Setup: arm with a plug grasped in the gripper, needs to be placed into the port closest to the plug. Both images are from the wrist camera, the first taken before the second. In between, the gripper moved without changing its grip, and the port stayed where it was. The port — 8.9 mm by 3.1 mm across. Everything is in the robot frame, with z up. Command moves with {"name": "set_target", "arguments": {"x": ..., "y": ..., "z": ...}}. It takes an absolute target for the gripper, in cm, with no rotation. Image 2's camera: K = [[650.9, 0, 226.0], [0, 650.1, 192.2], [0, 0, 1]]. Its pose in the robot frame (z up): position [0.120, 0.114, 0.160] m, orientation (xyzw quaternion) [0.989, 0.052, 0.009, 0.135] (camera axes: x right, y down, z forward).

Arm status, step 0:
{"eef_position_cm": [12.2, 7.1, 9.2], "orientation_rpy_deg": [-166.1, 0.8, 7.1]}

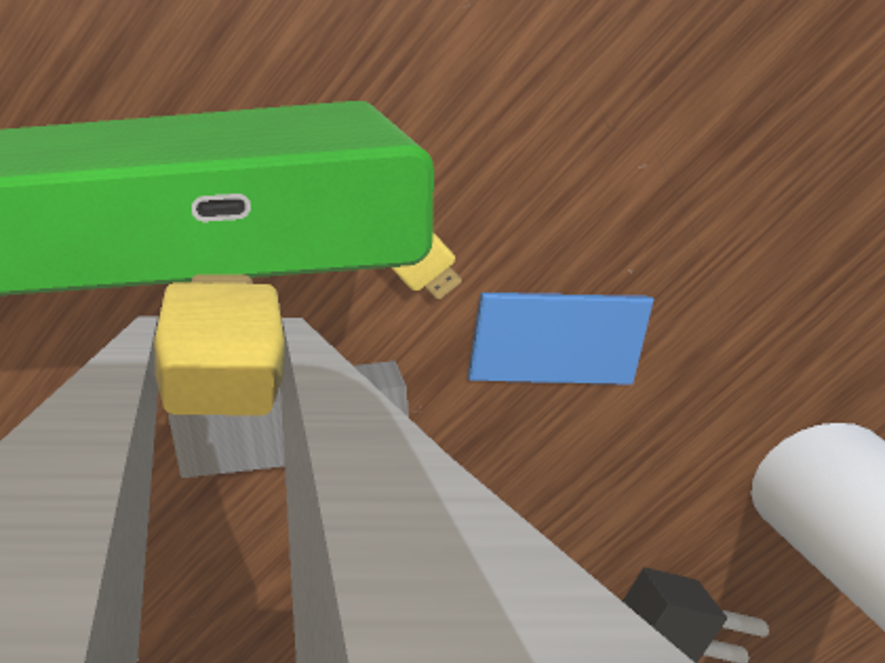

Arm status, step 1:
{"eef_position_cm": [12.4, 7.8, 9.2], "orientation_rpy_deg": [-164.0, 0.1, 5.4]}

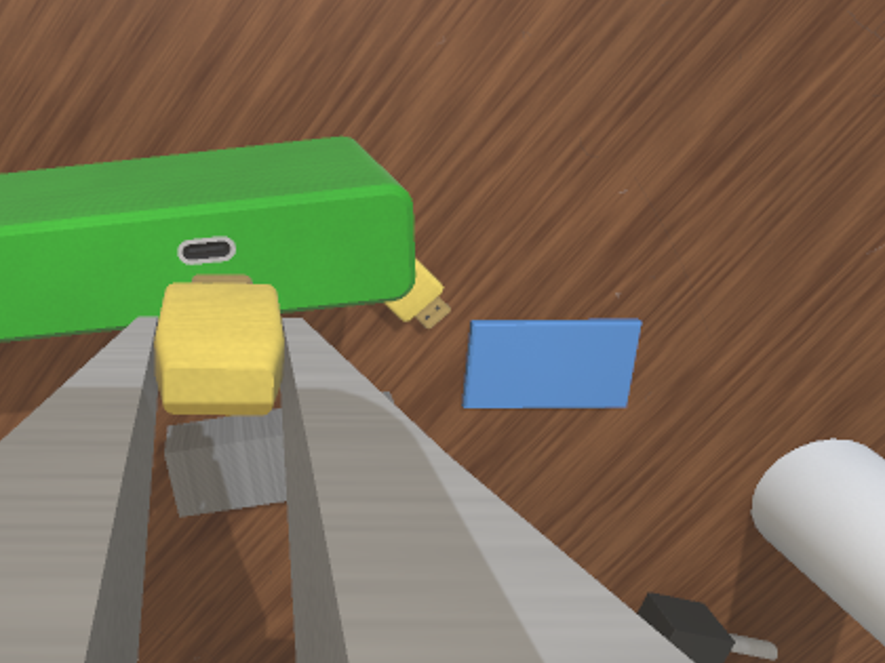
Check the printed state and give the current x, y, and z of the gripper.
[12.4, 7.8, 9.2]
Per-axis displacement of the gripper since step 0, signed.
[0.2, 0.7, 0.0]
